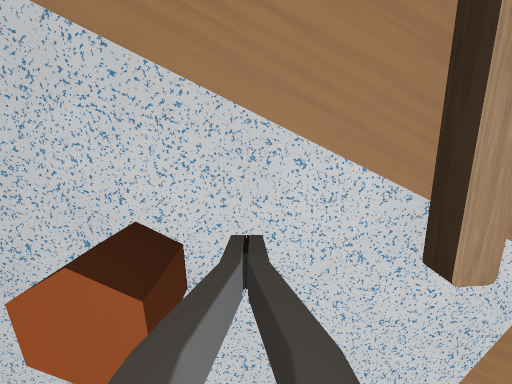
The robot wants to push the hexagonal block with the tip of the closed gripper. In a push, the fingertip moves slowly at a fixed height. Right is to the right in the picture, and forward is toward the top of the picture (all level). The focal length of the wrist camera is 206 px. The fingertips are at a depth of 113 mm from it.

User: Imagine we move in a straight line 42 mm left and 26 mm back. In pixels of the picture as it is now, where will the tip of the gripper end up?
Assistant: (175, 292)

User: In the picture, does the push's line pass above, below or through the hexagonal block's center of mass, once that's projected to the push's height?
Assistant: Below it

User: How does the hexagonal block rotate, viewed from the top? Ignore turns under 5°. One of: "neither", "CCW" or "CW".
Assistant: CW

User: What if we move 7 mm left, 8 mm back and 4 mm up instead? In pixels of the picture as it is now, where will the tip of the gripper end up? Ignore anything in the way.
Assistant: (233, 268)
